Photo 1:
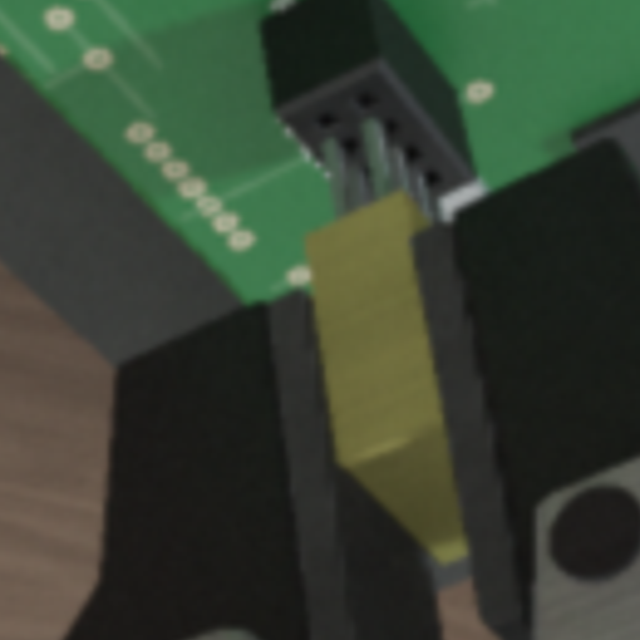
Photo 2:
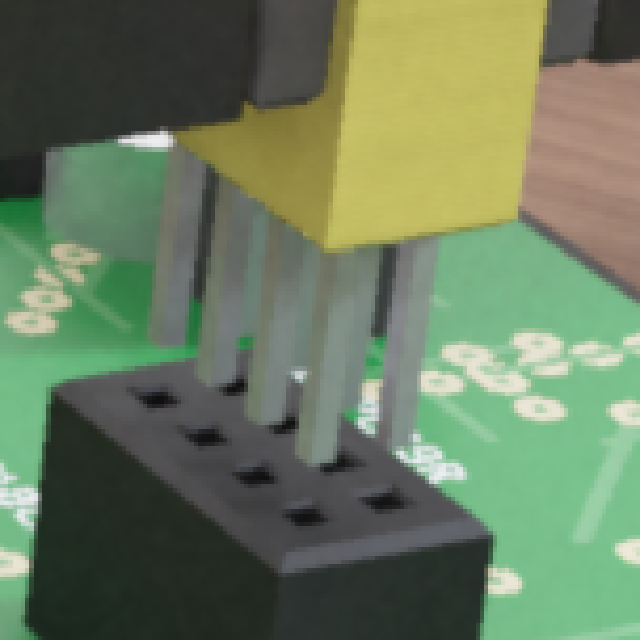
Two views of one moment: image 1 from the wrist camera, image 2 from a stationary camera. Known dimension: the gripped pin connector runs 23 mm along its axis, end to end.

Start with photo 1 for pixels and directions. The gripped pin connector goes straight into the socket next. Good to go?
Yes. It's lined up and straight, so push it straight in.
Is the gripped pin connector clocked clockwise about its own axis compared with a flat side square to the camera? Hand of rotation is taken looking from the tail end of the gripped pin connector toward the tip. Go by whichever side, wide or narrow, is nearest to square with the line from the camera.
no
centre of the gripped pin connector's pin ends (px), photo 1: (383, 173)
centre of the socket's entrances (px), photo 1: (378, 151)
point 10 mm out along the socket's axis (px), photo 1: (404, 284)
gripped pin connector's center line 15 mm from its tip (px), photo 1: (423, 380)
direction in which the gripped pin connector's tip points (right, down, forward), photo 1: [-0.01, -0.78, 0.63]
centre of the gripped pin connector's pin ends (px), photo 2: (277, 392)
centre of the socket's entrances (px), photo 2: (270, 446)
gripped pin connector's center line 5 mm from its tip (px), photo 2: (298, 227)
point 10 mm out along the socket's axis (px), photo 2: (311, 115)
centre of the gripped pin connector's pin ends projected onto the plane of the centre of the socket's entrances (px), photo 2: (271, 446)
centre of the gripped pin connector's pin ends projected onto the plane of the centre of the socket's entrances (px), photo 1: (379, 151)
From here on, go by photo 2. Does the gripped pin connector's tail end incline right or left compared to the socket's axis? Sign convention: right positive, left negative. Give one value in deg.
0.1
